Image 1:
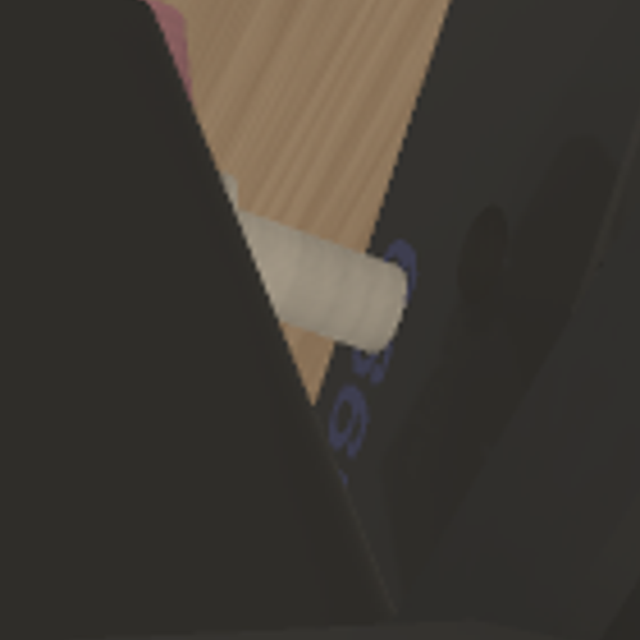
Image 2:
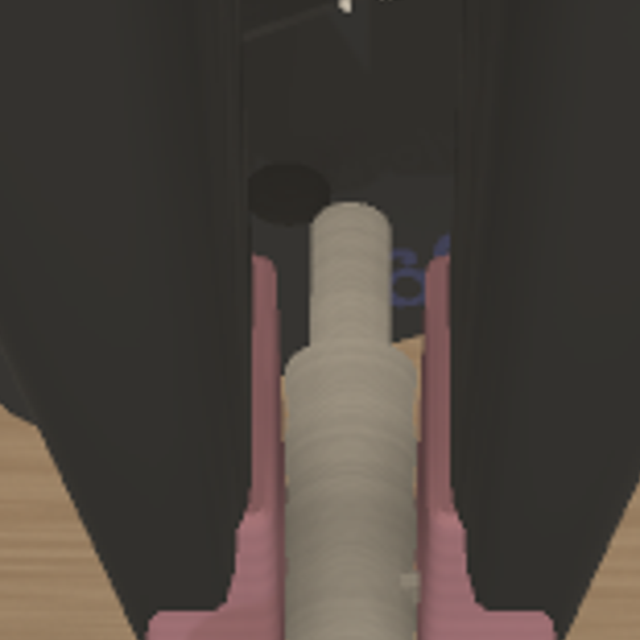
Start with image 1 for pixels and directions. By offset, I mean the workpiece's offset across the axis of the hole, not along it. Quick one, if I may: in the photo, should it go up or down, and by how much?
Up, 5 mm

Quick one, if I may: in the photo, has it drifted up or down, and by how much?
Down, 5 mm

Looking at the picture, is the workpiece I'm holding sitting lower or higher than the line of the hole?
lower
